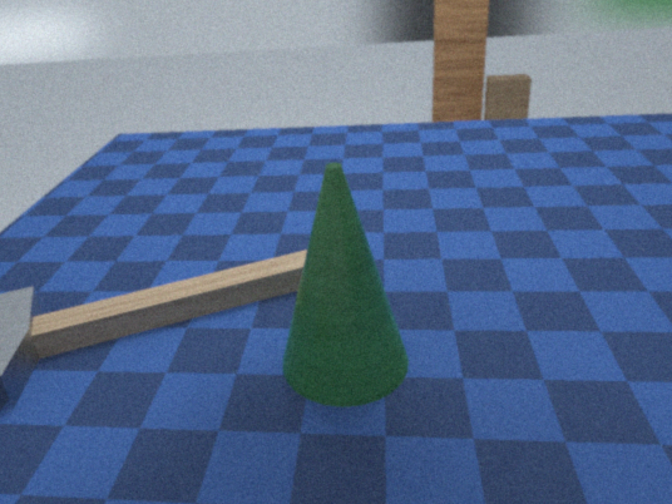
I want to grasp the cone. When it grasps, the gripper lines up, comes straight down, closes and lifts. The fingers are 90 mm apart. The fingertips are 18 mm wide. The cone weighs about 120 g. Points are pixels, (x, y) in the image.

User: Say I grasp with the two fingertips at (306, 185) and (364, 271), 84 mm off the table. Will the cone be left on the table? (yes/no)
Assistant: no
